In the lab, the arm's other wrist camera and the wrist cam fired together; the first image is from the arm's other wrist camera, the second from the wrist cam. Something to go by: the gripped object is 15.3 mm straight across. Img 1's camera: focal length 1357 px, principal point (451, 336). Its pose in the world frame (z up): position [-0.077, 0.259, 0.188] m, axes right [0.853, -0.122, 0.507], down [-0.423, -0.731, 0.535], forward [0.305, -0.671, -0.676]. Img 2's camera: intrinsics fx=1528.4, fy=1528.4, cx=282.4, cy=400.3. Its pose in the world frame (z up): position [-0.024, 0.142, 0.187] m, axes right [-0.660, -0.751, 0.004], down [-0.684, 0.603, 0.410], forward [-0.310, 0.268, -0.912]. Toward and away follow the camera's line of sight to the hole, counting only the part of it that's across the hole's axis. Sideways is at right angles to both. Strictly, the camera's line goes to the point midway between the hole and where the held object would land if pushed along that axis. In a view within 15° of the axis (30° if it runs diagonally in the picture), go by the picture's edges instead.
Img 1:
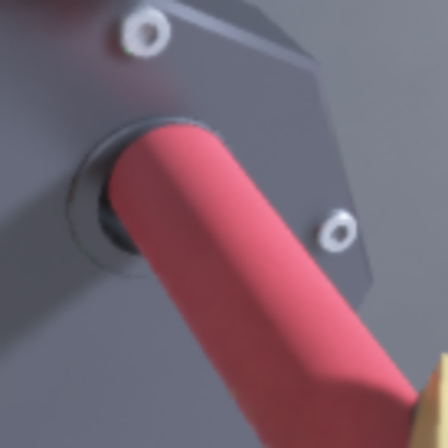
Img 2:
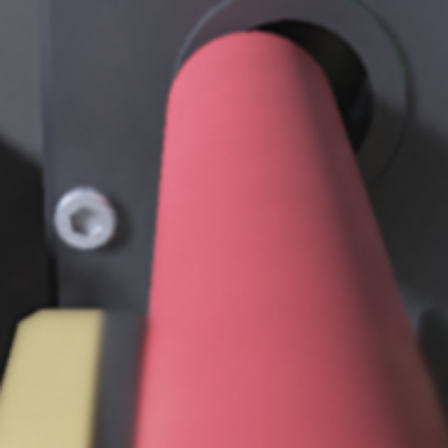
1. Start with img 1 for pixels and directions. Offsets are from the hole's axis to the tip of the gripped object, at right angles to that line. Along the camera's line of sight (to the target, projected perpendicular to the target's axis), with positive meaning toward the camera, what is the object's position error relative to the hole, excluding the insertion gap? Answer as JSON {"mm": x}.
{"mm": 2}
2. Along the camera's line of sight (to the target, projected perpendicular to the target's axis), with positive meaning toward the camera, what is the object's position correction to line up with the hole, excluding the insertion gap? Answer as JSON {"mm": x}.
{"mm": -2}
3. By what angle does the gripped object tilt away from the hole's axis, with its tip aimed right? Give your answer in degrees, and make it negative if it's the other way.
2
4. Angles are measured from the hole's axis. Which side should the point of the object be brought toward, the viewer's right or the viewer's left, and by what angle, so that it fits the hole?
The viewer's left, 2°
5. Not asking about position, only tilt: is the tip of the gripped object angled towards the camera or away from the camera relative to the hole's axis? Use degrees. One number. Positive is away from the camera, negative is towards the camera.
-1
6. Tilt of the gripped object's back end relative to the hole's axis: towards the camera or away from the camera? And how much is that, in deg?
away, 1 degree
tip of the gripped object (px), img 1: (170, 181)
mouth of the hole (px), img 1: (159, 201)
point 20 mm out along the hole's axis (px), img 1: (222, 283)
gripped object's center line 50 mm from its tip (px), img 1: (348, 435)
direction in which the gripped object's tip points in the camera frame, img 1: [-0.48, -0.57, 0.66]
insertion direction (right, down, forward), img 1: [-0.51, -0.54, 0.68]
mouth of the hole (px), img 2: (289, 105)
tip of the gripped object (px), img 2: (251, 116)
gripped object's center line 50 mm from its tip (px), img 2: (274, 310)
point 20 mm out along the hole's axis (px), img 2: (291, 162)
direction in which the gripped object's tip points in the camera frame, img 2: [-0.05, -0.41, 0.91]
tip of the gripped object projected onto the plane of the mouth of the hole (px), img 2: (251, 112)
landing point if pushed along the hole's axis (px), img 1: (166, 175)
